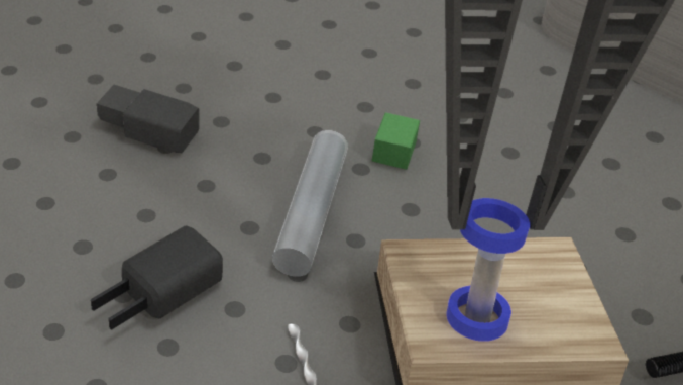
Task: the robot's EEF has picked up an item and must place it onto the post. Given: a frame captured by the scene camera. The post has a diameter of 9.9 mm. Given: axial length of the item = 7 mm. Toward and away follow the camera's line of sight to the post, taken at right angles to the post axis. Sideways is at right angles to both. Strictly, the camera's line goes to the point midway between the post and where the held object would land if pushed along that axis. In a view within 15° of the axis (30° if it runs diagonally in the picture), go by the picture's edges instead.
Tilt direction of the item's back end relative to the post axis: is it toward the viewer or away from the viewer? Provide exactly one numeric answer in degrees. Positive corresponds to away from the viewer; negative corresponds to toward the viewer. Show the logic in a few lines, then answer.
Leading end at (492, 232)
10 mm back along its center line: (498, 210)
If it were straight, that would be at (496, 211)
The difference has a component of 0.7 px away from the viewer
At about 1.75 px/mm, that's 0.7 / 1.75 = 0.4 mm
Its back end leans asin(0.4 / 10) = 2° that way, so its leading end points toward the viewer
So: 2

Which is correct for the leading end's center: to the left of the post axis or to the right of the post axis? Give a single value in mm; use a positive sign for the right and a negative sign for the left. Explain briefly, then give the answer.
Leading end at (492, 232), post at (491, 251)
Gap along the axis ≈ 10.7 mm
Pushed straight on, it lands at (487, 255)
Its miss has a component of 3.7 px to the left
Scale that way ≈ 2.85 px/mm
Offset = 3.7 / 2.85 = 1.3 mm
So: -1.3

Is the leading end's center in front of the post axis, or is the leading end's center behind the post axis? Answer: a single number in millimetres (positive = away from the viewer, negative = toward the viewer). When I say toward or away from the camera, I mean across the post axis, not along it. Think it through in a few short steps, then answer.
Leading end at (492, 232), post at (491, 251)
Gap along the axis ≈ 10.7 mm
Pushed straight on, it lands at (487, 255)
Its miss has a component of 4.3 px toward the viewer
Scale that way ≈ 1.77 px/mm
Offset = 4.3 / 1.77 = 2.4 mm
So: -2.4

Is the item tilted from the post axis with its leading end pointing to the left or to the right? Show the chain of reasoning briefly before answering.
Leading end at (492, 232)
10 mm back along its center line: (498, 210)
If it were straight, that would be at (496, 211)
The difference has a component of 1.2 px to the right
At about 2.95 px/mm, that's 1.2 / 2.95 = 0.4 mm
Its back end leans asin(0.4 / 10) = 2° that way, so its leading end points to the left
So: left

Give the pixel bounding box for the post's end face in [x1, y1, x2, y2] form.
[478, 242, 505, 260]

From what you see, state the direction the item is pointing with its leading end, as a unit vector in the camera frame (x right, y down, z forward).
[-0.05, 0.83, 0.56]

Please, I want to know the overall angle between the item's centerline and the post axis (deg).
3°
